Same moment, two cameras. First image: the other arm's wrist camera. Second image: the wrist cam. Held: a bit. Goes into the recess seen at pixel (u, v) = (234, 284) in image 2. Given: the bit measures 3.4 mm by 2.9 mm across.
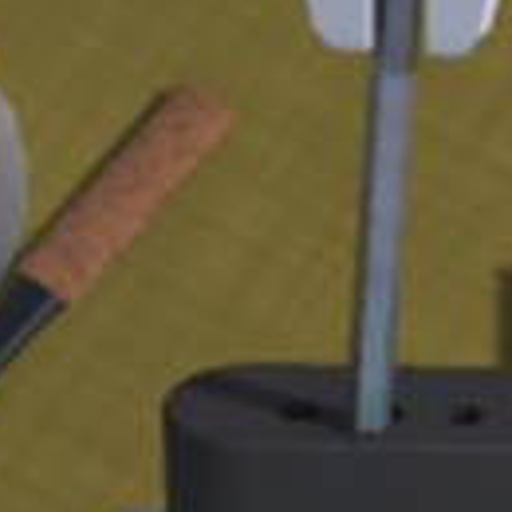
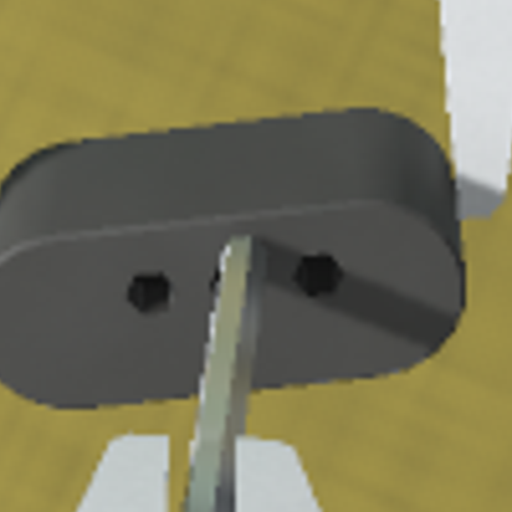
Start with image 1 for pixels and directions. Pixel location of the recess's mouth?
(381, 413)
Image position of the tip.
(366, 425)
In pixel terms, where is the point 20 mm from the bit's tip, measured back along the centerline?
(385, 167)
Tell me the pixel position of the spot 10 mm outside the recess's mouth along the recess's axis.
(383, 290)
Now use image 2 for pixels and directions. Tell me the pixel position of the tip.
(245, 253)
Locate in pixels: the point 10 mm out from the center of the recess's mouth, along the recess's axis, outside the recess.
(231, 354)
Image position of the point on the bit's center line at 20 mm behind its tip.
(223, 401)
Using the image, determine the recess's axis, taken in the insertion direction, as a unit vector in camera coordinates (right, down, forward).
[0.00, -0.52, 0.85]
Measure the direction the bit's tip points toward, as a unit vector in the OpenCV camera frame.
[0.05, -0.53, 0.85]
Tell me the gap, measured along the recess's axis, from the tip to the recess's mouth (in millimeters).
0.2
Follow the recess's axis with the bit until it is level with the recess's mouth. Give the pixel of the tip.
(245, 252)
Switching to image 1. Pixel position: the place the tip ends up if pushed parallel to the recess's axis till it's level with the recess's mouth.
(366, 428)
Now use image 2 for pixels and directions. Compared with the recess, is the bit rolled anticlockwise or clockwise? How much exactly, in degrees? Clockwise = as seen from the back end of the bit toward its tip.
Unclear from this view: somewhere between 16 degrees clockwise and 14 degrees anticlockwise. I'd look again from closer, or from another side.
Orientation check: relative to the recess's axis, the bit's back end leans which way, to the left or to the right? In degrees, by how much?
3 degrees left
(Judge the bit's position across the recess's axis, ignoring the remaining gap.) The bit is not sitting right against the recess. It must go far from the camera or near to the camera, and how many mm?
Far from the camera, by 2.7 mm.
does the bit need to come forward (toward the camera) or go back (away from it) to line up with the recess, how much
back, 2.7 mm
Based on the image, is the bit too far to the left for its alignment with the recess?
No
